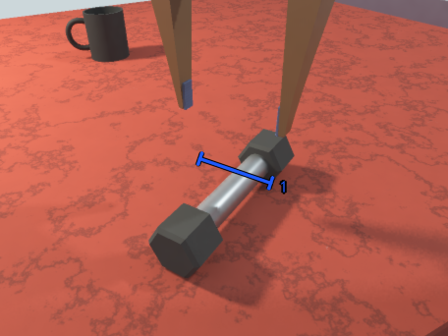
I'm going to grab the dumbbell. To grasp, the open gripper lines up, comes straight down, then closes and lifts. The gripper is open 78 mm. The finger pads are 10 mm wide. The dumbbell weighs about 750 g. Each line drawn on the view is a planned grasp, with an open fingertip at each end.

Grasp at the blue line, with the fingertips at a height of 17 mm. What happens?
It swings in the fingers, since they grip too far from its center of mass.
